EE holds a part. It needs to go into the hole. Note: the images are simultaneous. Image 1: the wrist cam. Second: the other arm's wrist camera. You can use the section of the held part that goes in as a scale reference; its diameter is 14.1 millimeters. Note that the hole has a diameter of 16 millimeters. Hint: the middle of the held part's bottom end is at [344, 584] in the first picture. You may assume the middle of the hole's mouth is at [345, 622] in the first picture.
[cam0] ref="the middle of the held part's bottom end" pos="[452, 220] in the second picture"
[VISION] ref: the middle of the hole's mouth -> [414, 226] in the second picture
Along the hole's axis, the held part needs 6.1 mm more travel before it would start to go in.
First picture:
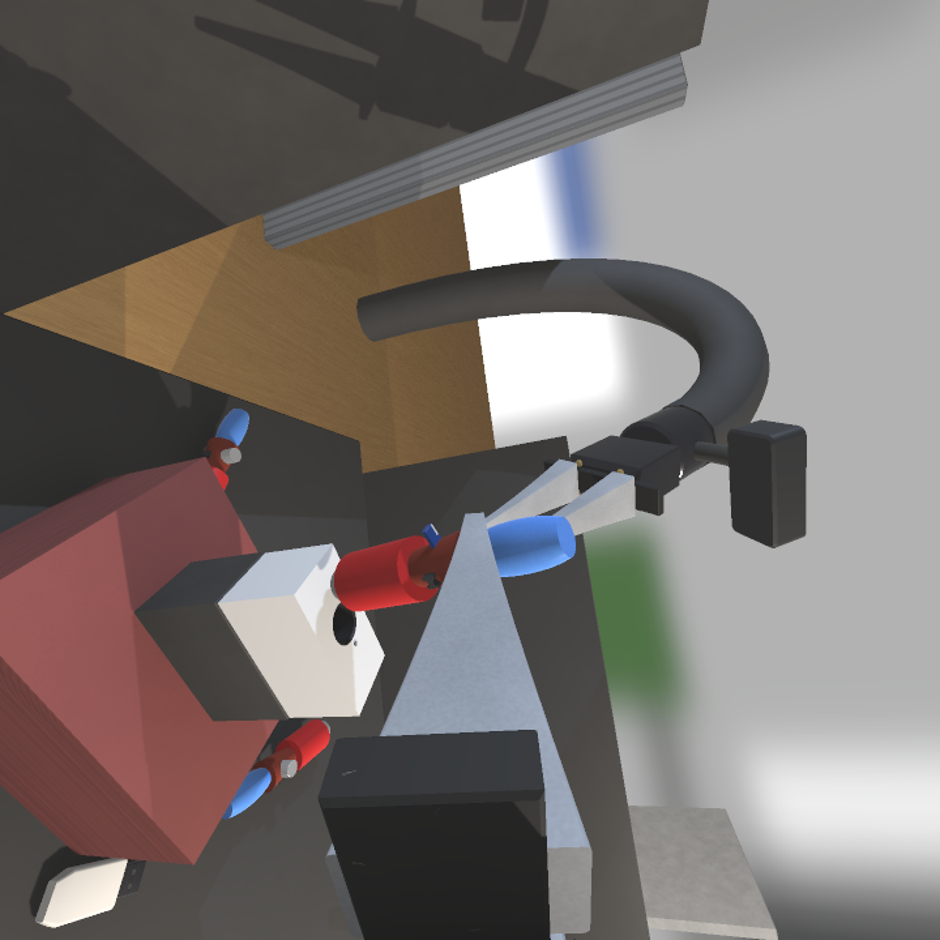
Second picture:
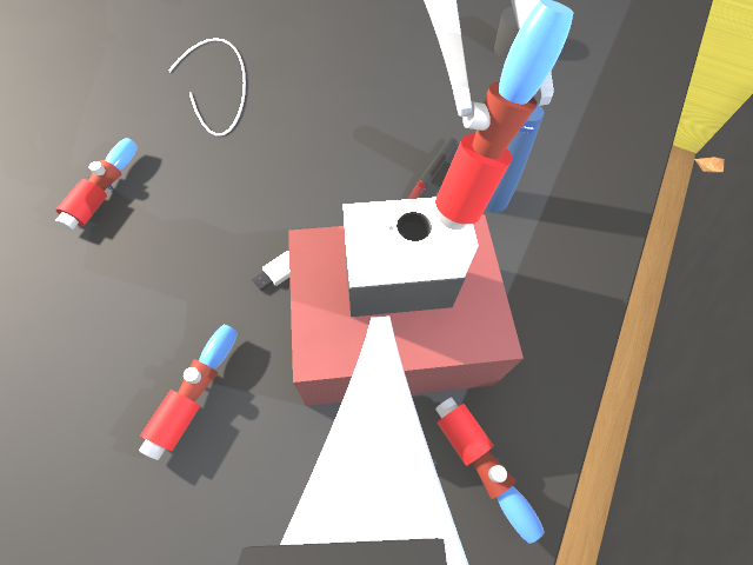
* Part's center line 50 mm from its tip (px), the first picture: [440, 563]
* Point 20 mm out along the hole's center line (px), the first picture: [388, 619]
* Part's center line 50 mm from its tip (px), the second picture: [495, 130]
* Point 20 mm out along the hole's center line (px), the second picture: [418, 202]
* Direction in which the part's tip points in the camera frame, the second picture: [-0.24, 0.64, 0.73]
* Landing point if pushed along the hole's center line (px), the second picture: [449, 227]
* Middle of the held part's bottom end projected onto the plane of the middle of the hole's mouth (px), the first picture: [331, 585]
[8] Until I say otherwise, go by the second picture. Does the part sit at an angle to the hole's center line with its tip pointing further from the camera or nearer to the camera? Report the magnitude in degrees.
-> Nearer, 16.5°
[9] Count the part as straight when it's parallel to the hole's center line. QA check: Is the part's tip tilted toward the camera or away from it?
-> The tip is tilted 16.5° toward the camera.
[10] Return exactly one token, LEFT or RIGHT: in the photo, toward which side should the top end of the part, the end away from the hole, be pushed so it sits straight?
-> LEFT
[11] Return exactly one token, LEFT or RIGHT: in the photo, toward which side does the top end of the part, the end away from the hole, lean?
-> RIGHT
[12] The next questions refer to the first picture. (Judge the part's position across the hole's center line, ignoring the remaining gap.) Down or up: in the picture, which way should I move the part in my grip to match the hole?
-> down
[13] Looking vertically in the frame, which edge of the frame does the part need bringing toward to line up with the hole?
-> The bottom edge
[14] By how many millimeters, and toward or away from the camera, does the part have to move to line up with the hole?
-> 9.5 mm away from the camera.
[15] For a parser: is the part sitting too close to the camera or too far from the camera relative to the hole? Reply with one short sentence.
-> It is too close to the camera.
